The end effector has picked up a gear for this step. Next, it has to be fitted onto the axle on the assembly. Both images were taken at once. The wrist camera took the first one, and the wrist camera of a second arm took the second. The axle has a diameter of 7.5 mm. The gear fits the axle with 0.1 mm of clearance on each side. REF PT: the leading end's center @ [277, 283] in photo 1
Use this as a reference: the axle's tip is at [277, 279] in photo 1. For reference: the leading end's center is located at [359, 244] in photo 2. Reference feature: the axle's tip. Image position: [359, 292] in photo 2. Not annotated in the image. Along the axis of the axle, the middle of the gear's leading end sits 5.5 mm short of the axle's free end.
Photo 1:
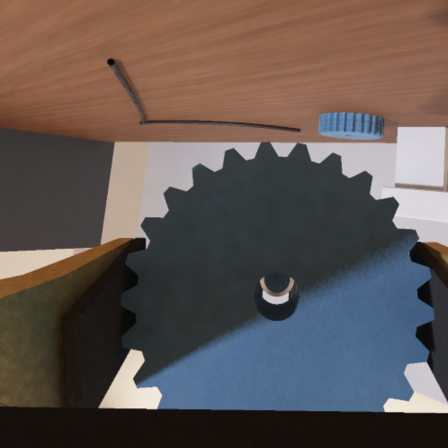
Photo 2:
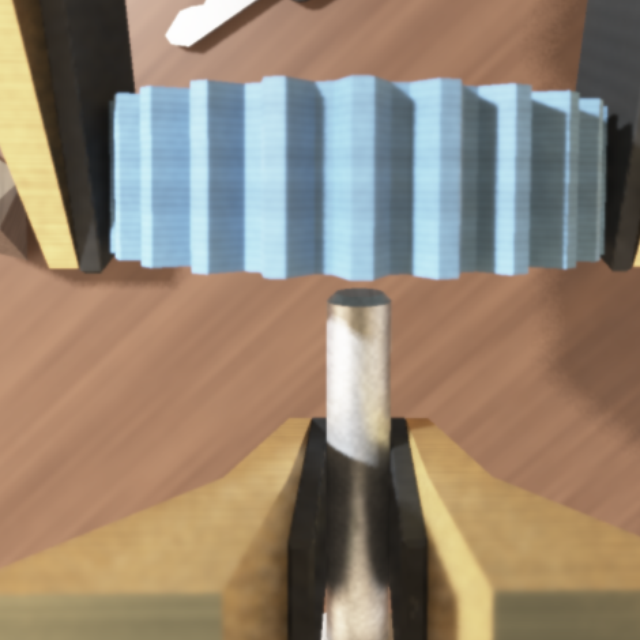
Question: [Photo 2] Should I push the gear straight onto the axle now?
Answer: Yes. It's lined up and straight, so guide it straight on.
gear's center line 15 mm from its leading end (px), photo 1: [276, 296]
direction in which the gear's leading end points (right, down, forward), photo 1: [0.00, 0.22, 0.98]
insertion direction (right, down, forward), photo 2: [-0.01, 1.00, 0.06]
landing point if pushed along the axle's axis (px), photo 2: [359, 292]
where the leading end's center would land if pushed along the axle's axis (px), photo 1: [277, 279]
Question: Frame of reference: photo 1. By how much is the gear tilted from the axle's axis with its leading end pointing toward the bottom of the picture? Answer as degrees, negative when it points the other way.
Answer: 1
